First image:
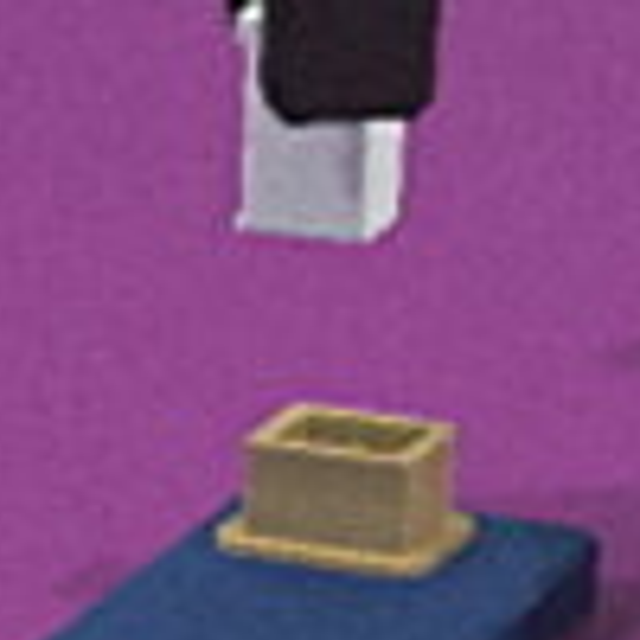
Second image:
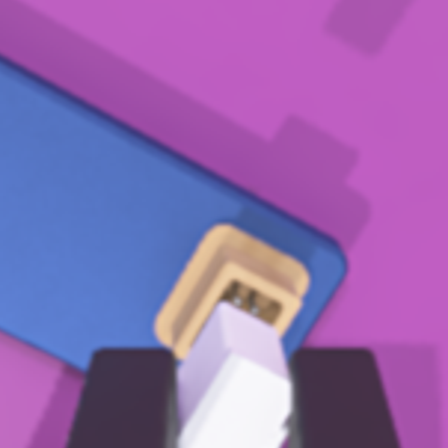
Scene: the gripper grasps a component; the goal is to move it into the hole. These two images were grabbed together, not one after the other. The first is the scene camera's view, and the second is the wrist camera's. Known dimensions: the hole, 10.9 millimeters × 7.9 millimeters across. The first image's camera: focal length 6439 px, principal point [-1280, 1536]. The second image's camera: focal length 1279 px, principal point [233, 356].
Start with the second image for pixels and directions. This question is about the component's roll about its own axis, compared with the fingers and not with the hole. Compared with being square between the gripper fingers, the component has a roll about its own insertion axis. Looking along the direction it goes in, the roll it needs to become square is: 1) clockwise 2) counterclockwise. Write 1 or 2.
2
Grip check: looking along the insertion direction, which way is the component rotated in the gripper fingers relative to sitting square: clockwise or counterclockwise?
Clockwise
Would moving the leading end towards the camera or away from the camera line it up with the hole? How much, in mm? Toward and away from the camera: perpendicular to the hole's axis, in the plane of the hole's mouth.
away, 5 mm
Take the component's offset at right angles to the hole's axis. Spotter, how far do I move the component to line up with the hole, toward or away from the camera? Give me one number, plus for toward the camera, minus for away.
-5 mm
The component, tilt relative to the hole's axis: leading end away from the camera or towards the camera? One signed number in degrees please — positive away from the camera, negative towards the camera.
1
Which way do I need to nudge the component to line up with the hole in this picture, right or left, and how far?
Right, 2 mm
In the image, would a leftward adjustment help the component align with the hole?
No
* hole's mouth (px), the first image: [351, 433]
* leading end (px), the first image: [318, 224]
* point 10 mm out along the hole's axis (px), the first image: [359, 313]
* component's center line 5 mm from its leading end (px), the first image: [322, 163]
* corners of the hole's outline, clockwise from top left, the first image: [269, 438], [306, 411], [434, 428], [398, 456]
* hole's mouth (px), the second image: [236, 327]
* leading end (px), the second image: [225, 354]
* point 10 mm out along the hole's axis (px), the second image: [244, 359]
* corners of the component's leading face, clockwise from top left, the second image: [220, 299], [279, 330], [231, 407], [172, 378]
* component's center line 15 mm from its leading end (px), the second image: [234, 411]
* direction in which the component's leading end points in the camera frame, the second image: [-0.06, -0.38, 0.92]
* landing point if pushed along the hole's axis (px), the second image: [214, 296]
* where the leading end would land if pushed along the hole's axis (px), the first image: [304, 445]
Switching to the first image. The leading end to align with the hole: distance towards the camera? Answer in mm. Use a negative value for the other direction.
-3
